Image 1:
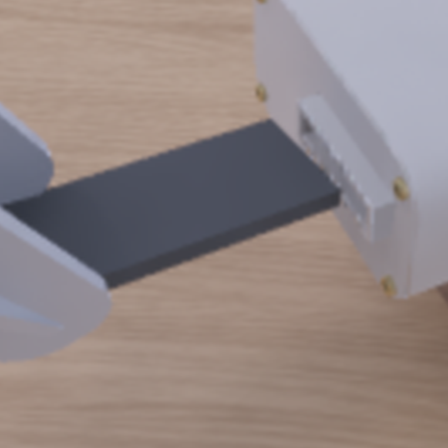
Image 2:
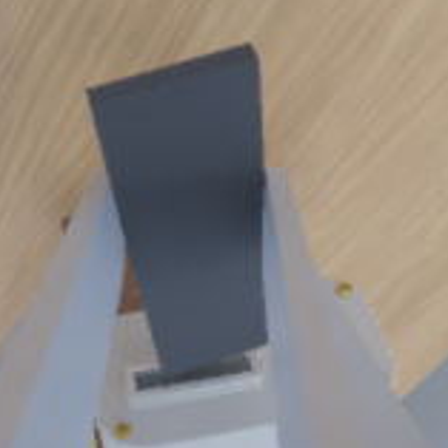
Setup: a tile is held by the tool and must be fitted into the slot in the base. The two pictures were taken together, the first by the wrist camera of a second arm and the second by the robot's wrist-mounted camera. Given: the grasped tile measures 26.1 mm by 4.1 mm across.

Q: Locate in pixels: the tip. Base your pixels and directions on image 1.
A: (305, 160)

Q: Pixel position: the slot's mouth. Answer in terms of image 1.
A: (332, 170)

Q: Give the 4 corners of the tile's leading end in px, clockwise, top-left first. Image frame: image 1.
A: (272, 117), (341, 189), (340, 206), (271, 133)

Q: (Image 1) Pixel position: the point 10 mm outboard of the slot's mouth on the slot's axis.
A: (286, 185)

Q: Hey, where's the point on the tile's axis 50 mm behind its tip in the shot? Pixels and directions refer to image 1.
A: (72, 239)

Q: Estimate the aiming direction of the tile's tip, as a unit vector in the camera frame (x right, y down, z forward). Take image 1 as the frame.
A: [0.85, -0.29, 0.44]

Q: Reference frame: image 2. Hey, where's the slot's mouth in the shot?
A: (192, 370)

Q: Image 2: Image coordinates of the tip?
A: (215, 354)

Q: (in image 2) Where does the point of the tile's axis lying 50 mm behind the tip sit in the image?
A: (197, 241)

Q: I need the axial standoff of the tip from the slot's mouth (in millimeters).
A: 3 mm

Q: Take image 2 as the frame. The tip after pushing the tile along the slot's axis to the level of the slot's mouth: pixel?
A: (215, 361)

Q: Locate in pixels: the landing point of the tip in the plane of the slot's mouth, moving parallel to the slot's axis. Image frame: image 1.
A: (318, 155)

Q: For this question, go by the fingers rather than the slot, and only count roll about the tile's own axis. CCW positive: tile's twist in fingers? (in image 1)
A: +19°

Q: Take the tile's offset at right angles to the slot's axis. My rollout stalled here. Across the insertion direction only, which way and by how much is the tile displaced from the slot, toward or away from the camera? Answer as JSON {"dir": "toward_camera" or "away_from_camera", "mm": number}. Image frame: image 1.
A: {"dir": "away_from_camera", "mm": 5}

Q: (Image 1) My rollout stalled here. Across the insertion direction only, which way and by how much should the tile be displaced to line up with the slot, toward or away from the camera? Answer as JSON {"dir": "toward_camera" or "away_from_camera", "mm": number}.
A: {"dir": "toward_camera", "mm": 5}

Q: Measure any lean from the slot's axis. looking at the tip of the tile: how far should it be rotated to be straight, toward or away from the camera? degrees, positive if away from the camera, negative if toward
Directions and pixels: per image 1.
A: -8°

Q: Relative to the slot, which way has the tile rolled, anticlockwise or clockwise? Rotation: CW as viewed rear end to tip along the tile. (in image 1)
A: anticlockwise

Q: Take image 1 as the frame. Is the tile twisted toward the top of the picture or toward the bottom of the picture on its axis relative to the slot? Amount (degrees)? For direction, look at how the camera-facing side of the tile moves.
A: up, 6 degrees

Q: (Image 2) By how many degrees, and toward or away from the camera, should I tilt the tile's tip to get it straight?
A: 7 degrees, toward the camera.

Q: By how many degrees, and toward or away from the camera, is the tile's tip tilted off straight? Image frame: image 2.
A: 7 degrees, away from the camera.
